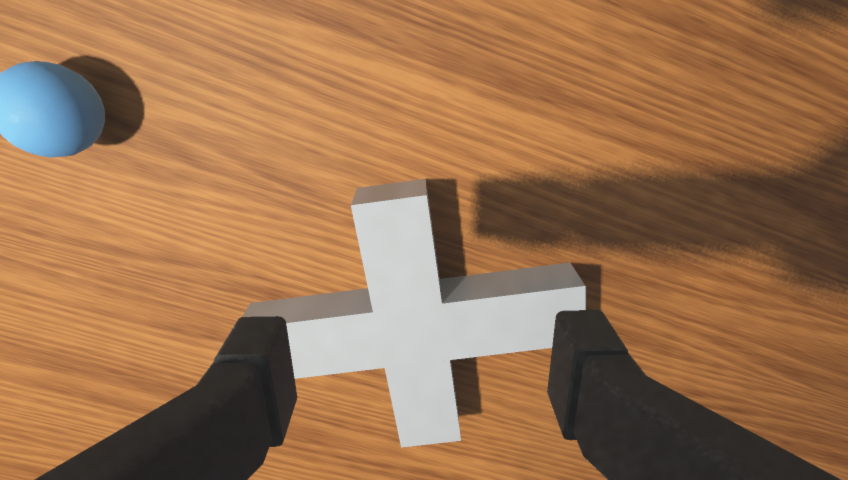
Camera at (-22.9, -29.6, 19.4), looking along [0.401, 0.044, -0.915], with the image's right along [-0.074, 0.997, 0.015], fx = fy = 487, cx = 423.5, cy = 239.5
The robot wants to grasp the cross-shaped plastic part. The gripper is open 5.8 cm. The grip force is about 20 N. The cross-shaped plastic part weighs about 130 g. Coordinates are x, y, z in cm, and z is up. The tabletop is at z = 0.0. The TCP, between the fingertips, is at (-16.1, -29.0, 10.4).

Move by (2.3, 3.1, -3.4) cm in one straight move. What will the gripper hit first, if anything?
Nothing
